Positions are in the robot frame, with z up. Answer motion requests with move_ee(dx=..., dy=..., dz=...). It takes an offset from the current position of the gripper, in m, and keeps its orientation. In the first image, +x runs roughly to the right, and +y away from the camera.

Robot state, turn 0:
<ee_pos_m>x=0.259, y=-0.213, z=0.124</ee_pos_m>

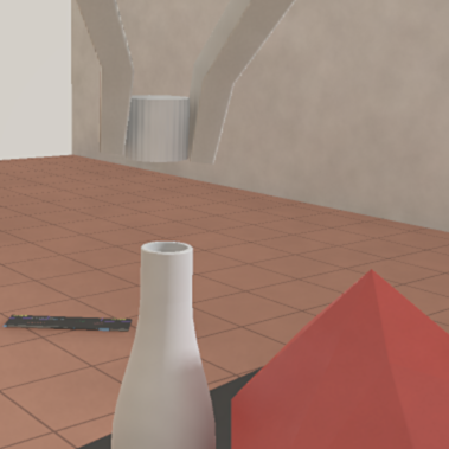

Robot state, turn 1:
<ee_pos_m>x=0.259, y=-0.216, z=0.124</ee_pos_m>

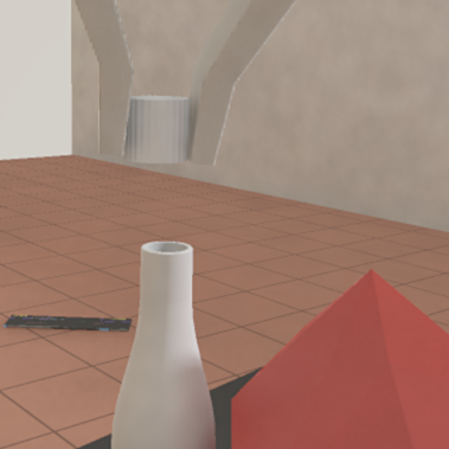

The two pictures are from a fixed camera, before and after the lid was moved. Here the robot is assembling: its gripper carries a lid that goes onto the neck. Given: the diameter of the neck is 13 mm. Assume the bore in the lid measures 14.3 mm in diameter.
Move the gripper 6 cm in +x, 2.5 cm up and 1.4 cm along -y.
move_ee(dx=0.060, dy=-0.014, dz=0.025)
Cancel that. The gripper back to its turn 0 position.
move_ee(dx=0.000, dy=0.003, dz=0.000)
